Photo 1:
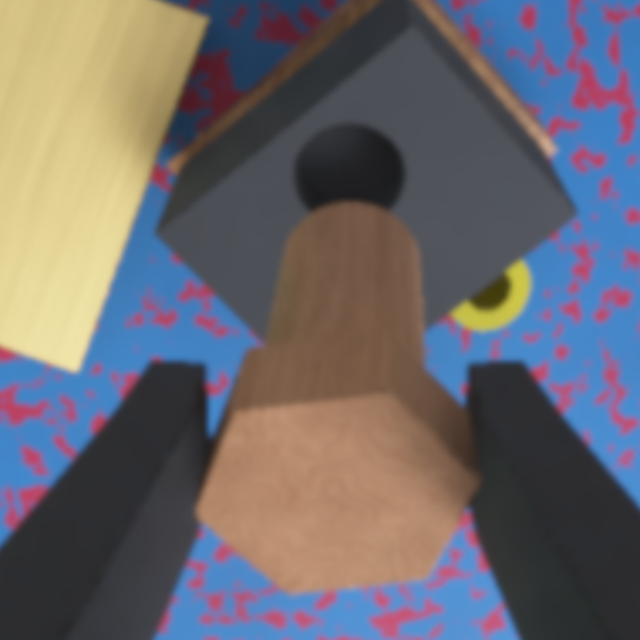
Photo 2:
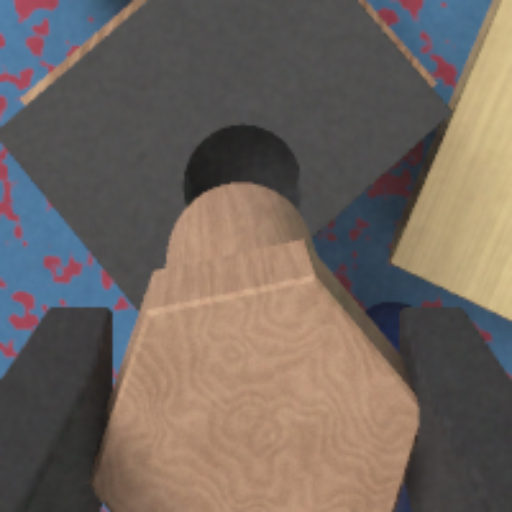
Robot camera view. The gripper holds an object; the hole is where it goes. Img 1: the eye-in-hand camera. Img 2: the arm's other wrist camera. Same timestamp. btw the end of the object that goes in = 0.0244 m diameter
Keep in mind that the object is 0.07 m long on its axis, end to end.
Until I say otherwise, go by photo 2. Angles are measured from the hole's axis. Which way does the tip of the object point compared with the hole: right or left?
Left
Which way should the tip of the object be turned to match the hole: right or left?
Right
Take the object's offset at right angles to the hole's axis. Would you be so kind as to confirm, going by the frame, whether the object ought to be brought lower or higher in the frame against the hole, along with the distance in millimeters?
Higher, 1 mm
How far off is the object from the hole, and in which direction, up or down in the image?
1 mm down
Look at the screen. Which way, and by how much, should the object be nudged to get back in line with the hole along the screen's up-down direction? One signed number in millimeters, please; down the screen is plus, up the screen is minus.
-1 mm
